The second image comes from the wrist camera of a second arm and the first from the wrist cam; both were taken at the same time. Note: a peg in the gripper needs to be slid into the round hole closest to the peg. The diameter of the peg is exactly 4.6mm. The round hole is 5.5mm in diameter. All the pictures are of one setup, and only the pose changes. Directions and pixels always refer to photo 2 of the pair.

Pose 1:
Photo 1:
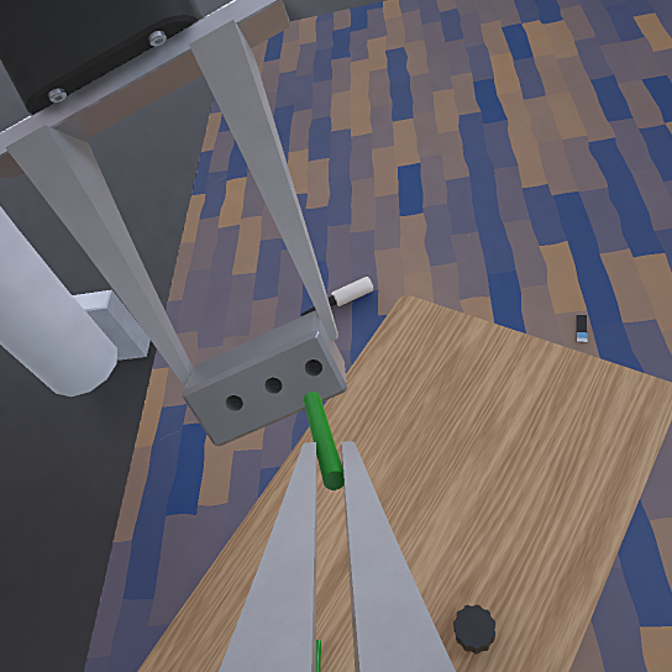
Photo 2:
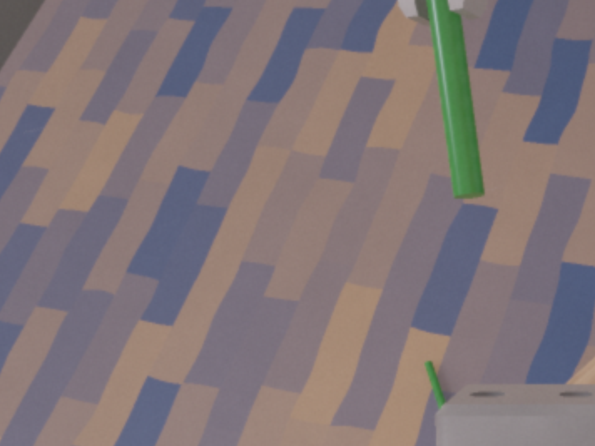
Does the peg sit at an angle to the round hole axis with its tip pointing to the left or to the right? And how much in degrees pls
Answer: 6 degrees right
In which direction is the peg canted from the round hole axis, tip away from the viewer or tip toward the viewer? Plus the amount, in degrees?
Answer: 4 degrees toward
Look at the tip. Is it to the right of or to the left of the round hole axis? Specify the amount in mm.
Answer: 1.9 mm left
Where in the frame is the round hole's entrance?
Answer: [487, 394]

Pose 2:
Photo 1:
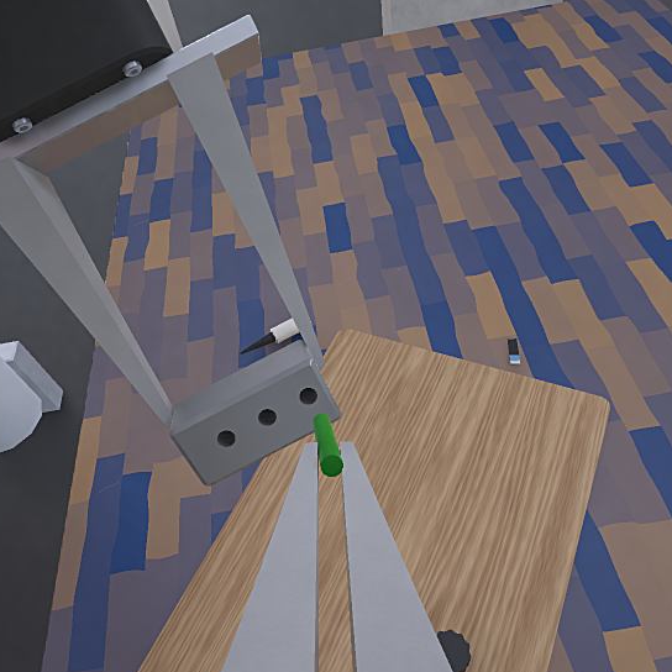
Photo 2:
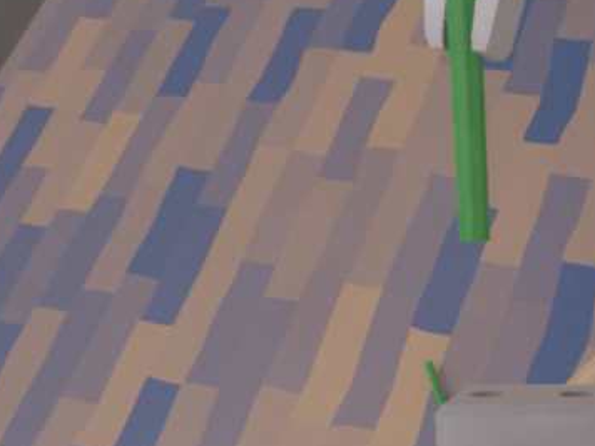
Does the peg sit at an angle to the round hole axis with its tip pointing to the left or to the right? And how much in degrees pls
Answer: 1 degree right
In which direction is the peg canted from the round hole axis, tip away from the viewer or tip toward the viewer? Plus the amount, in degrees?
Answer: 12 degrees away
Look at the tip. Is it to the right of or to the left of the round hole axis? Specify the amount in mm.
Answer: 1.2 mm left
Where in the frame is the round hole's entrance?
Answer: [487, 394]
